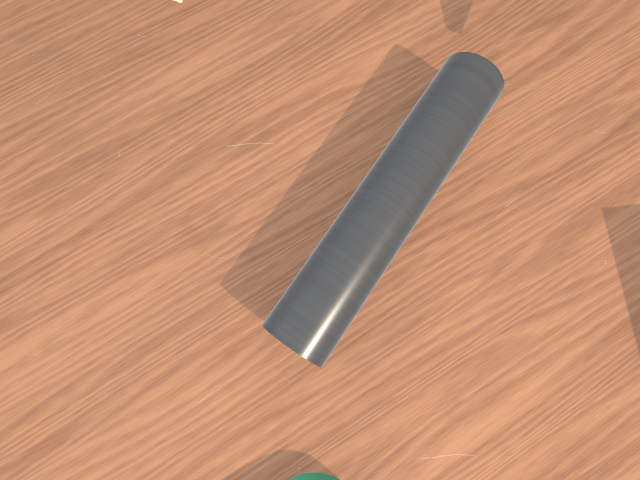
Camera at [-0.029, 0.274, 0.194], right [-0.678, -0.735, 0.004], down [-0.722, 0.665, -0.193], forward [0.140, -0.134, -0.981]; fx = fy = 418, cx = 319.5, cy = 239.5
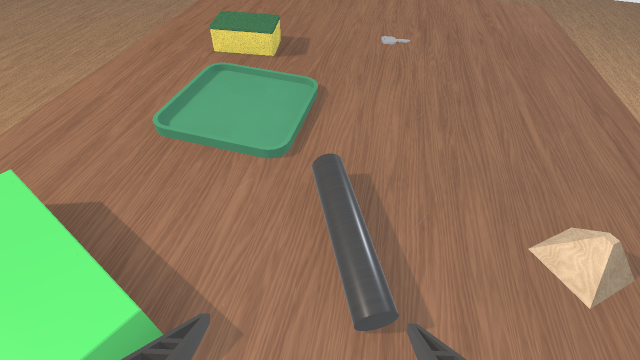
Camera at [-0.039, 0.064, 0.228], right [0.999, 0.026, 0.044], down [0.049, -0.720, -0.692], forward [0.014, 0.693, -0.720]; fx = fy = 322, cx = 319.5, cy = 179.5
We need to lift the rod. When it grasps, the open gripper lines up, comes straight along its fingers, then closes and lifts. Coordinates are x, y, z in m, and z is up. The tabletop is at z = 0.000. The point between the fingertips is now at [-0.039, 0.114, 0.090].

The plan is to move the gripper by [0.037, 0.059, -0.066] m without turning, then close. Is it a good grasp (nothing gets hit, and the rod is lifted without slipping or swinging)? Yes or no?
No
